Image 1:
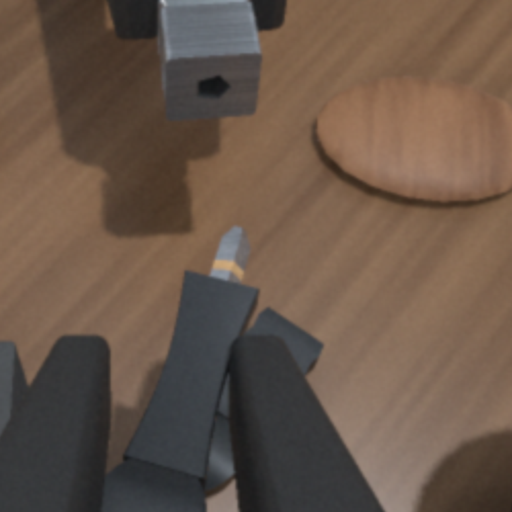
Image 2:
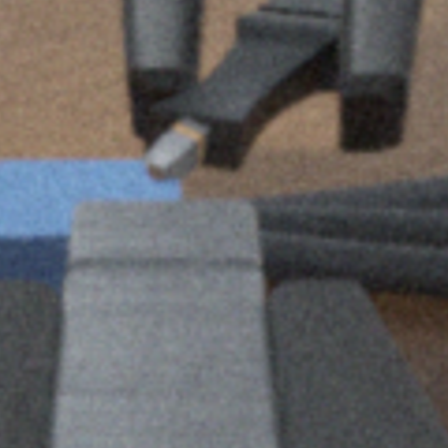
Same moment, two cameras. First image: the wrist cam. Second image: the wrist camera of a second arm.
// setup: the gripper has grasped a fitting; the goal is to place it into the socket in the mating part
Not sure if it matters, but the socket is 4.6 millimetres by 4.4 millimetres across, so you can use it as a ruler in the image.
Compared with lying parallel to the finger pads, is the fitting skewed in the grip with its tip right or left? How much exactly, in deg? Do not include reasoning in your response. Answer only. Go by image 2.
Left, 17°
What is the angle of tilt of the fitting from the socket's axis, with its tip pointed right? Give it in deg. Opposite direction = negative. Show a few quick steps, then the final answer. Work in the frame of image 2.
Tip at (155, 172)
50 mm back along its center line: (323, 26)
If it were straight, that would be at (157, 5)
The difference has a component of 164.8 px right
At about 8.96 px/mm, that's 164.8 / 8.96 = 18.4 mm
Its rear end leans asin(18.4 / 50) = 22° that way, so its tip points left
=> -22
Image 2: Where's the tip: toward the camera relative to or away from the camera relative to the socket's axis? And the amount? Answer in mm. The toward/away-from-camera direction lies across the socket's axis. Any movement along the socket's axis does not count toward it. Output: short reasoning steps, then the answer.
Image 2: tip at (155, 172), socket at (164, 281)
Image 1: tip at (239, 230), socket at (212, 88)
Let g be the gap along the axis, d the offset away from image 2's camera, and s the offset to the right in image 2
s ≈ -0.8 mm
In image 2 it looks 9.3 mm out along the axis: 0.43 g - 0.9 d - 0.01 s = 9.3
In image 1 it looks 18.2 mm out along the axis: 0.74 g + 0.66 d - 0.09 s = 18.2
Solving: g = 23.6 mm, d = 1.0 mm
=> Away, 1.0 mm
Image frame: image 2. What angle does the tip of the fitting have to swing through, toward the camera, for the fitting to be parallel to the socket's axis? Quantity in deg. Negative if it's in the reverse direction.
-1
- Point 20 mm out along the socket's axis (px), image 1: (230, 203)
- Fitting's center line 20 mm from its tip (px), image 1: (196, 367)
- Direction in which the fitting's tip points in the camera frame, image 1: [0.29, -0.81, 0.50]
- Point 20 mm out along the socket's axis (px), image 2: (164, 177)
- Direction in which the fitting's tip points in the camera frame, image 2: [-0.37, 0.27, -0.89]
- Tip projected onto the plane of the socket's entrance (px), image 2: (153, 293)
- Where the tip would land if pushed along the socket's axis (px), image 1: (218, 92)
